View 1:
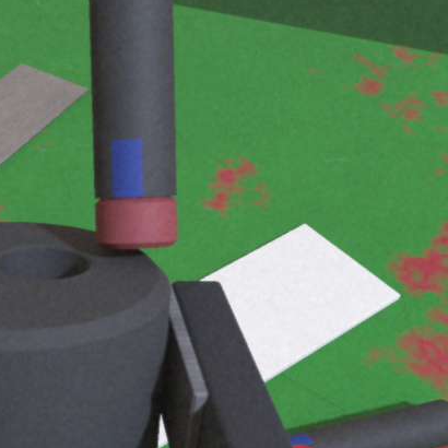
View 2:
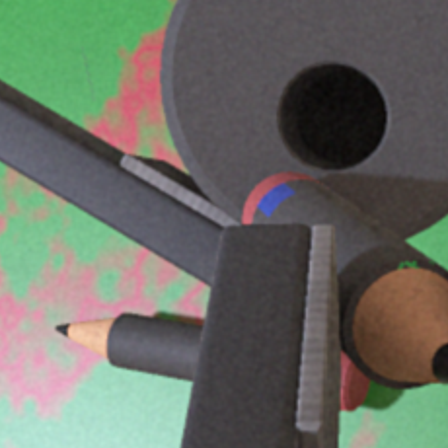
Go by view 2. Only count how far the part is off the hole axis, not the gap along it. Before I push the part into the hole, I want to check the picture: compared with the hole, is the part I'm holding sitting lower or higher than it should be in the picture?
lower
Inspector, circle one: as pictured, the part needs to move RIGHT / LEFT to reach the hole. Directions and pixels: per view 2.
Right
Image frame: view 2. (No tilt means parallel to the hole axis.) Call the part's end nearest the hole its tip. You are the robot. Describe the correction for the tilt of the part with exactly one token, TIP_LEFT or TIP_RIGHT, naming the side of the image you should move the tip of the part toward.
TIP_RIGHT
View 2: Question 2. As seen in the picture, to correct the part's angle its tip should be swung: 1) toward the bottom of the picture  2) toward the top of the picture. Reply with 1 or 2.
1
